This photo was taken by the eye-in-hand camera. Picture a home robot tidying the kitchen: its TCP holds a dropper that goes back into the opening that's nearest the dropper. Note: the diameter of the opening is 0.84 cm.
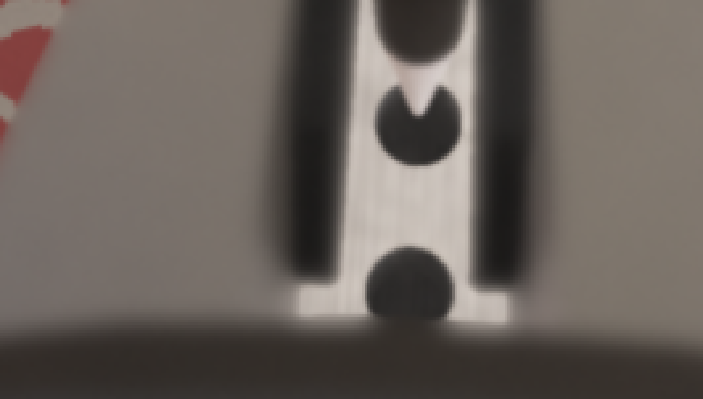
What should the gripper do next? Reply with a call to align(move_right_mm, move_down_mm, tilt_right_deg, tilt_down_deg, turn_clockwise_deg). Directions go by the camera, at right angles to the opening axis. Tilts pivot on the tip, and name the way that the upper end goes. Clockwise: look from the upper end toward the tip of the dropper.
align(0.1, 0.6, 0, 0, 0)
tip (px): [418, 108]
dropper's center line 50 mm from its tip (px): [420, 15]
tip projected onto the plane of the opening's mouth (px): [417, 116]
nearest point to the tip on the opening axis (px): [419, 114]
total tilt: 0 deg
